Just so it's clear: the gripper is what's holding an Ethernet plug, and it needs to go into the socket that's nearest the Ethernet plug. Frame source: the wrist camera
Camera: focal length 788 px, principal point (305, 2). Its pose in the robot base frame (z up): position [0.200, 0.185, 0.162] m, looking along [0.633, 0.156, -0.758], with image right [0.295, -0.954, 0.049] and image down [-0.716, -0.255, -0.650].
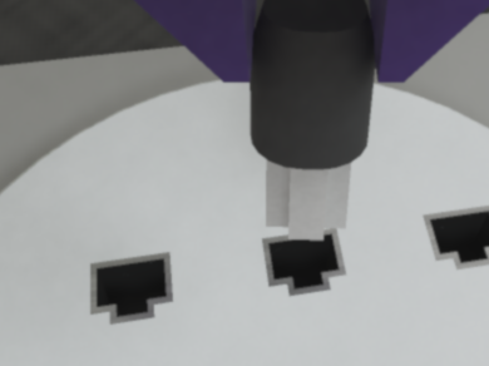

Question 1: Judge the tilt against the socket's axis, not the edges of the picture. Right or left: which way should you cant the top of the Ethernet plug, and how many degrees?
Right, 3 degrees
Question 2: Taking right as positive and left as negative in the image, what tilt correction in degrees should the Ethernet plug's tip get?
-3°
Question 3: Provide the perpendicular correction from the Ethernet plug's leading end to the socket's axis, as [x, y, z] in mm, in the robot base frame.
[5.7, 0.6, 0.0]
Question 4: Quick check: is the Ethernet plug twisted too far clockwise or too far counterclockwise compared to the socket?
clockwise
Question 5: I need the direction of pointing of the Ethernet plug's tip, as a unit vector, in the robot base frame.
[-0.28, -0.10, -0.95]
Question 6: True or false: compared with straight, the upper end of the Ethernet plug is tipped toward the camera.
False
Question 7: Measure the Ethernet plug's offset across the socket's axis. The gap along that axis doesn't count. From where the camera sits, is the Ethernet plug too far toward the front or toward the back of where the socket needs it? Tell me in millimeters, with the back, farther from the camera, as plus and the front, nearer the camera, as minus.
-5.7 mm
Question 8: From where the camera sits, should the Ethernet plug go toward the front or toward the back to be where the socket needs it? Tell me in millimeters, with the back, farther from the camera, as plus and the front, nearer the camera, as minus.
+5.7 mm
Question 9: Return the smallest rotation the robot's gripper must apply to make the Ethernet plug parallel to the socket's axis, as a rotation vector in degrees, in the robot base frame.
[6, -16, 0]
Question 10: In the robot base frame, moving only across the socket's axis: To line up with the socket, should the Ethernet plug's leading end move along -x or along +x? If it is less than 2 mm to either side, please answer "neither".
+x
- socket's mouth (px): (303, 256)
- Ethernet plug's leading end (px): (305, 211)
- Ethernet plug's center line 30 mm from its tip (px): (313, 46)
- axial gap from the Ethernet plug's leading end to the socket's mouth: 2.97 cm
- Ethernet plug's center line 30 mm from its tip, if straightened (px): (318, 99)
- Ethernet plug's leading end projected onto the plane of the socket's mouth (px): (297, 286)
